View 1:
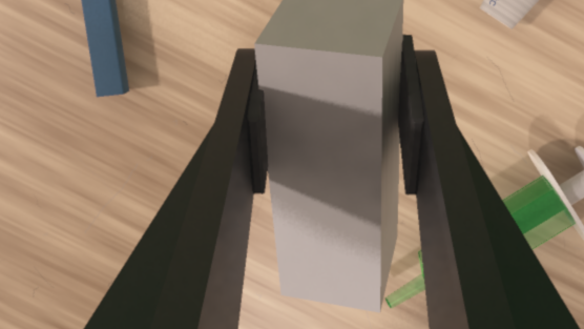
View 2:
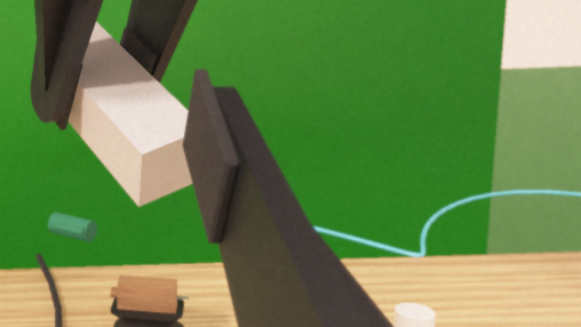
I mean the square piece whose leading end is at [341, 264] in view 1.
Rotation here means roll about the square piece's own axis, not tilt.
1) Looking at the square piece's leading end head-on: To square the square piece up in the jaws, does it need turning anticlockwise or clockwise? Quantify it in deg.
clockwise, 13 deg
